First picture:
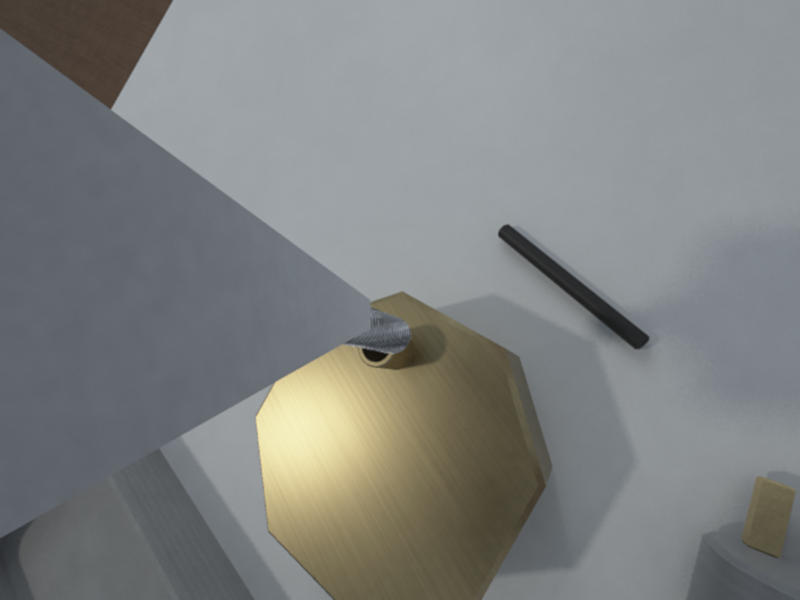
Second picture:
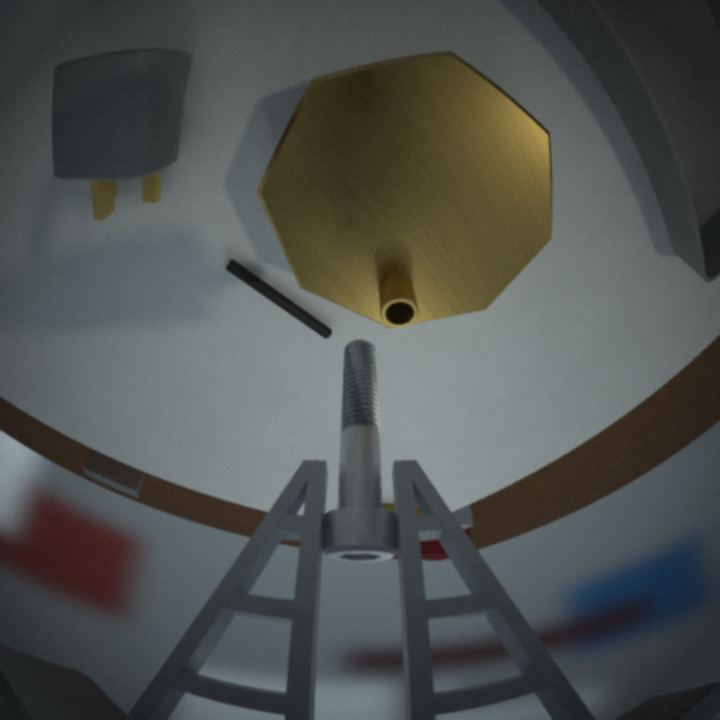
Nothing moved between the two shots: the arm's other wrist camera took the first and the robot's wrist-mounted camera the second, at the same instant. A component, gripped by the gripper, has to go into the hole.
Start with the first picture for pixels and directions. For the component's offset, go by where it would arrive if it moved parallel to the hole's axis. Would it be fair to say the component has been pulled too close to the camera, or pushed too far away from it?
pulled
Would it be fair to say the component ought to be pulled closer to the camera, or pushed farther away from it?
pushed
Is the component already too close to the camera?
Yes
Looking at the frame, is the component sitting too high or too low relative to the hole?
Too high
